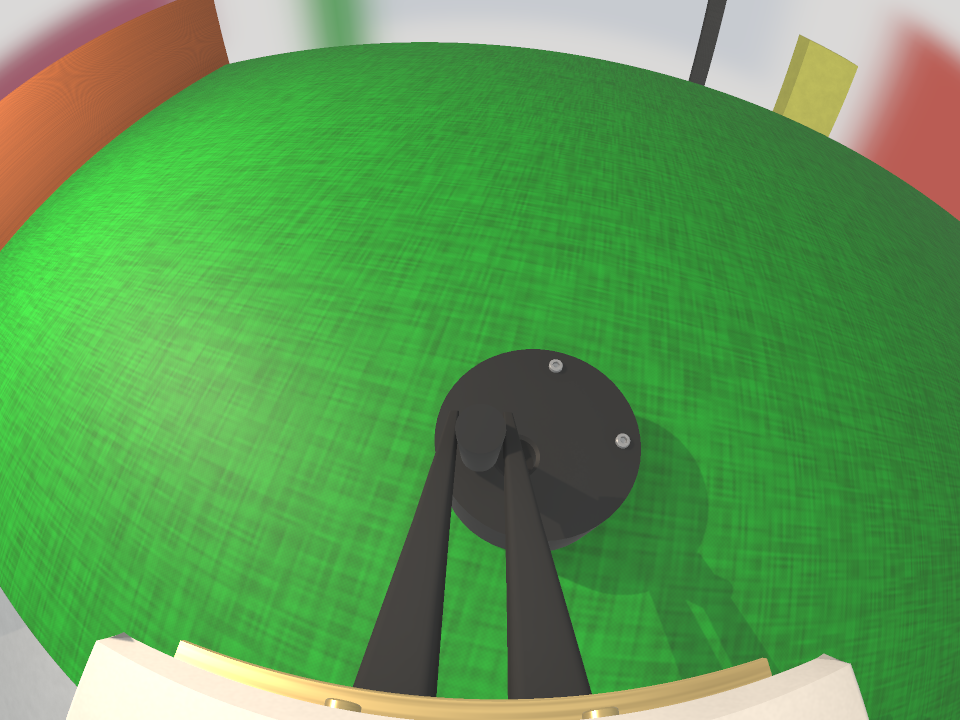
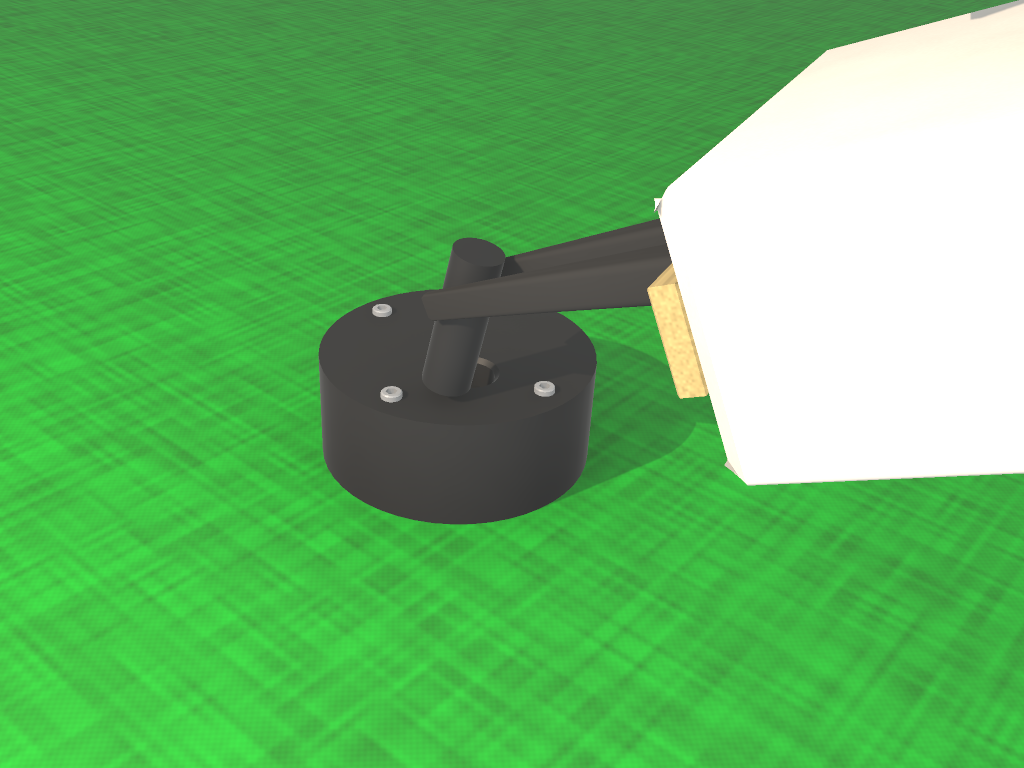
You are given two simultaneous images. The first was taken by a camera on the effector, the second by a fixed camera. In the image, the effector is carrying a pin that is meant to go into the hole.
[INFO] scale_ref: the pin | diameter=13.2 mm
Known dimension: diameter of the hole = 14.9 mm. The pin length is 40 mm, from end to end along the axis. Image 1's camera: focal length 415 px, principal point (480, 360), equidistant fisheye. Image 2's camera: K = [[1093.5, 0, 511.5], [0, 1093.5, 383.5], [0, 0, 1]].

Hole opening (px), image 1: (516, 456)
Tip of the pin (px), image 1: (479, 453)
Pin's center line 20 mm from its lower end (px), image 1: (479, 442)
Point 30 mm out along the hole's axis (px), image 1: (525, 420)
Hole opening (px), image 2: (468, 371)
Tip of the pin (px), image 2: (446, 380)
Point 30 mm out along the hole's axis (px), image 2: (471, 272)
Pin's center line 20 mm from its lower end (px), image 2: (462, 318)
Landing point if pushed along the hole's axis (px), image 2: (446, 393)
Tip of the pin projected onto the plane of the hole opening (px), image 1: (479, 457)
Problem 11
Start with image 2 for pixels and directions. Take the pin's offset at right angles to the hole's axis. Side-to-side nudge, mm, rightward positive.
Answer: 5.8 mm
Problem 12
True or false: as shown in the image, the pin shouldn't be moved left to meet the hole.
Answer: True
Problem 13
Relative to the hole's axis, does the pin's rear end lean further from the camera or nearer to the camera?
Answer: Nearer
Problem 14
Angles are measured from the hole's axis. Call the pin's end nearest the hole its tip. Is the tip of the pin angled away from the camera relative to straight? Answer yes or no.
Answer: yes
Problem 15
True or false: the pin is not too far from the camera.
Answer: True
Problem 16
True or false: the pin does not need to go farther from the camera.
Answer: False
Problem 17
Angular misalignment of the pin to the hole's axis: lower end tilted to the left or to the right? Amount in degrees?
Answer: 10.4 degrees left
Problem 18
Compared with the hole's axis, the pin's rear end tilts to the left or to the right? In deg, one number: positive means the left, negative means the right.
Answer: -10.4
